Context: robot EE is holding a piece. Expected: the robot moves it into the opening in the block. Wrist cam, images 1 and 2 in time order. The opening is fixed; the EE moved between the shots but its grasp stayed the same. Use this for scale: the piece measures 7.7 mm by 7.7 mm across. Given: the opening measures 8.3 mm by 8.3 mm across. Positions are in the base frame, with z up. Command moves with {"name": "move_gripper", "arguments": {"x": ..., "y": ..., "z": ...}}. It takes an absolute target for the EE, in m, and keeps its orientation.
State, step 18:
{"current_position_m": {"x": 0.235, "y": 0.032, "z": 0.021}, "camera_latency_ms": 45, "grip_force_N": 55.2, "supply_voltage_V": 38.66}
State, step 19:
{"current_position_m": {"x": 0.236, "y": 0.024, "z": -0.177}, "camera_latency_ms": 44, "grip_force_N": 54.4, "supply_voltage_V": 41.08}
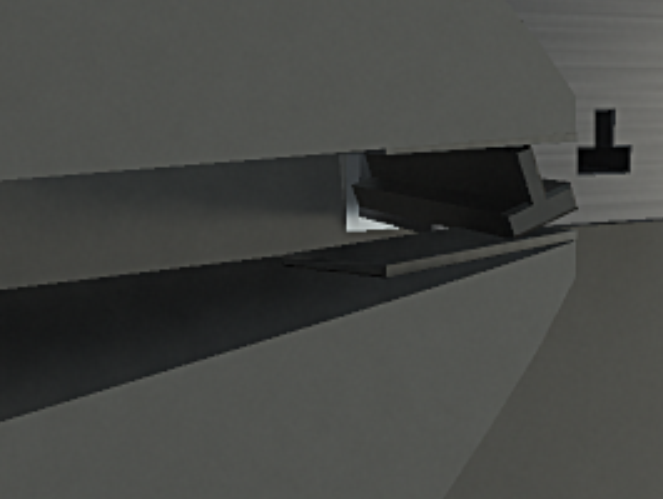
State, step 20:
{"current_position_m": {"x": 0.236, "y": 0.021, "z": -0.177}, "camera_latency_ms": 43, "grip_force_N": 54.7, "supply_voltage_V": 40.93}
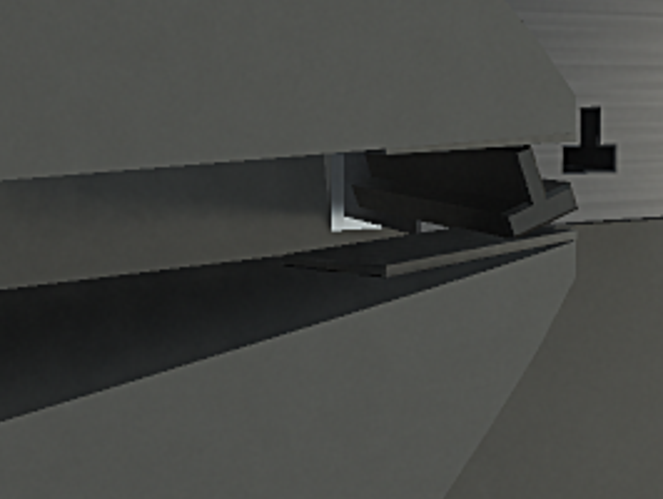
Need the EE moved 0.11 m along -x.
{"name": "move_gripper", "arguments": {"x": 0.126, "y": 0.021, "z": -0.177}}
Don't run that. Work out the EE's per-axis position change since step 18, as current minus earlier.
{"x": 0.001, "y": -0.011, "z": -0.198}
